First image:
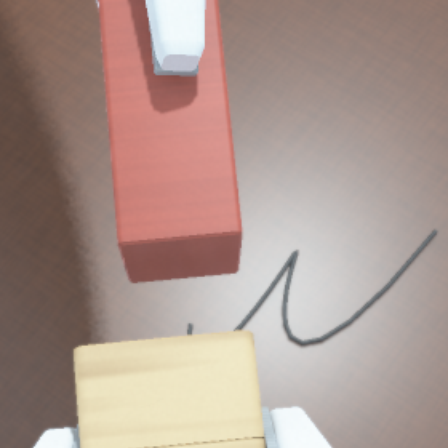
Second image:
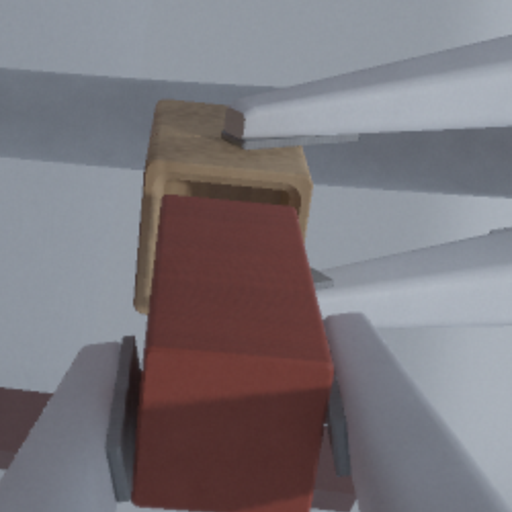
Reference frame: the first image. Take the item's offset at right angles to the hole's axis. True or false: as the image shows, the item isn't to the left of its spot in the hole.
True
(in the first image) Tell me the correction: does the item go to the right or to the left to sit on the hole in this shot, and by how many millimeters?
To the left, 5 millimeters
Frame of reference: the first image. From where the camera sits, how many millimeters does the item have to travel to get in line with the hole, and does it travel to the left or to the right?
5 mm, to the left
